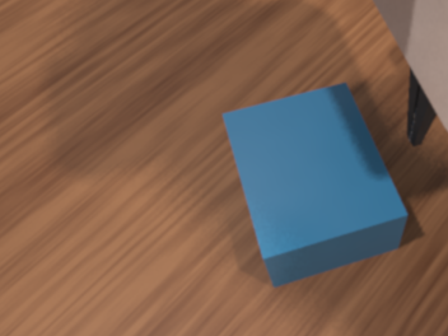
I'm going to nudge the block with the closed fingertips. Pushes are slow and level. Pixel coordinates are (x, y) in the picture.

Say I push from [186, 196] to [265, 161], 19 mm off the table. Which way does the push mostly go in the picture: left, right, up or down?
right

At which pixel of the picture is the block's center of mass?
[310, 182]

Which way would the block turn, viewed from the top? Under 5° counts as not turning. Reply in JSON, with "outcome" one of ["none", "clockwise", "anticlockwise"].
{"outcome": "clockwise"}
